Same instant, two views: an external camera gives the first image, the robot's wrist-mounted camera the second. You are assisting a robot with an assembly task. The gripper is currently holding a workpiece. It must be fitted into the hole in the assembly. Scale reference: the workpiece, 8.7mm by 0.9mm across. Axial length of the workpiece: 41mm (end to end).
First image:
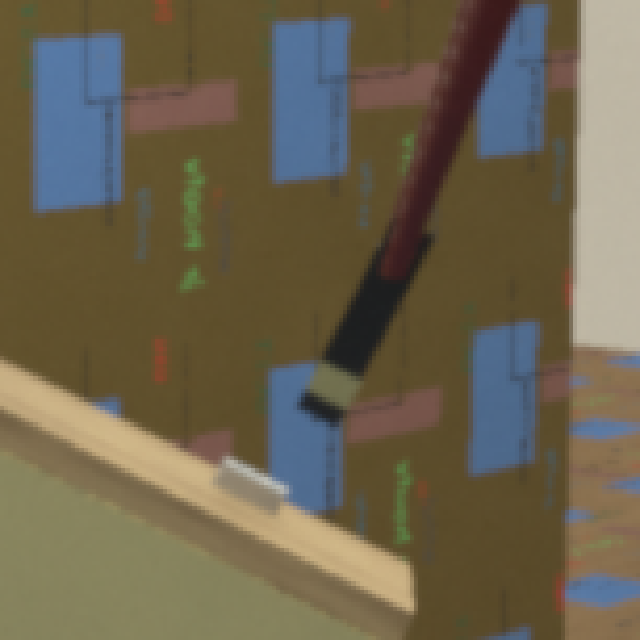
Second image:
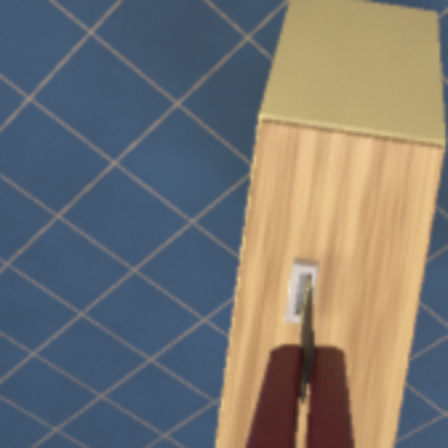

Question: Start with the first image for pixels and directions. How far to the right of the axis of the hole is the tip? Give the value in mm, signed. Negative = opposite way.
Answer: +5.1
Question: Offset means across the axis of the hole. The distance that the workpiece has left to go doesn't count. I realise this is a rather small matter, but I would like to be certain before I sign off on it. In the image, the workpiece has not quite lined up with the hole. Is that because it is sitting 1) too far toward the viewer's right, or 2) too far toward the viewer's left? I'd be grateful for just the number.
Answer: 1
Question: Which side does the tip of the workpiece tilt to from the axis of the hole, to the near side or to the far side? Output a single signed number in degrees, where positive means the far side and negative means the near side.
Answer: +3
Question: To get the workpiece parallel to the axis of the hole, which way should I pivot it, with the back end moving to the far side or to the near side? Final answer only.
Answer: Far side
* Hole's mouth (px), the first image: (256, 474)
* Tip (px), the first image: (316, 417)
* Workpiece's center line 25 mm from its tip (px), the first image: (376, 300)
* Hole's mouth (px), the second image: (301, 294)
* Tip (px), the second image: (305, 293)
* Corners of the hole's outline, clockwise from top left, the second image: (300, 273), (307, 274), (301, 315), (294, 314)
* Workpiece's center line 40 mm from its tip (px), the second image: (307, 376)
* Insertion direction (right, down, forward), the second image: [-0.01, -0.18, 0.98]
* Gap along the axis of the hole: 15.0 mm
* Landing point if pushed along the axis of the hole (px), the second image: (308, 272)
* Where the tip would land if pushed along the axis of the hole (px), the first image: (280, 487)
